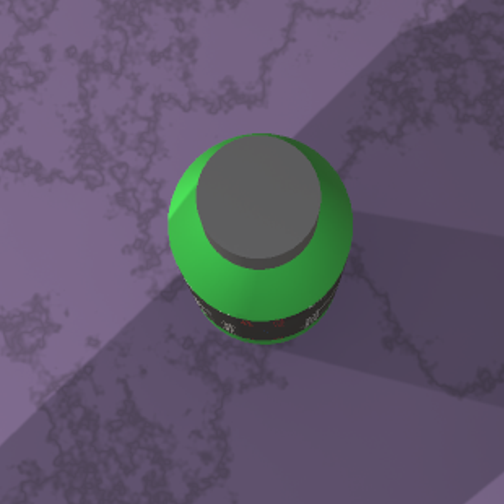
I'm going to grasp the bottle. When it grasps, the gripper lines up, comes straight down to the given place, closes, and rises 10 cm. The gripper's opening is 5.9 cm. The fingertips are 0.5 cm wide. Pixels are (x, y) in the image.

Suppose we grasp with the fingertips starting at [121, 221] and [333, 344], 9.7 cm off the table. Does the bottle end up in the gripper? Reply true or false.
false
